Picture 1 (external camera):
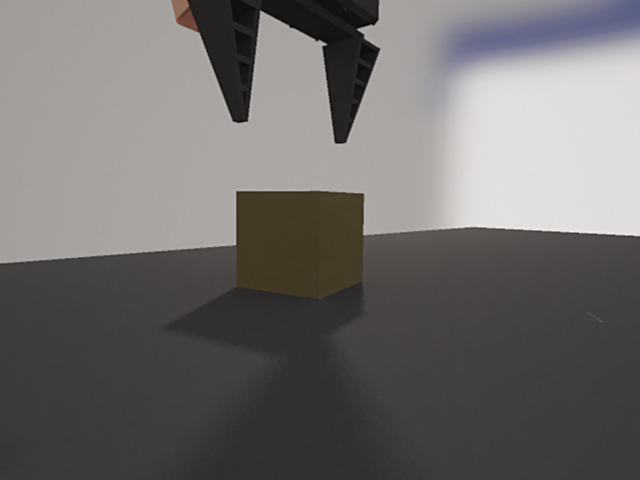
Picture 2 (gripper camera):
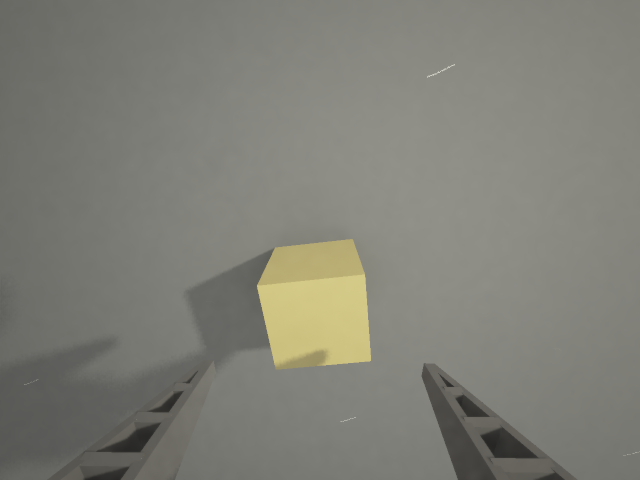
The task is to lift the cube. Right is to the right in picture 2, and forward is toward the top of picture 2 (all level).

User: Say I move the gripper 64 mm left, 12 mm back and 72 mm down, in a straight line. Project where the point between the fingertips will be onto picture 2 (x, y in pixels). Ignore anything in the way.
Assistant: (228, 299)

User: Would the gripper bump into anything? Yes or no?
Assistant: Yes
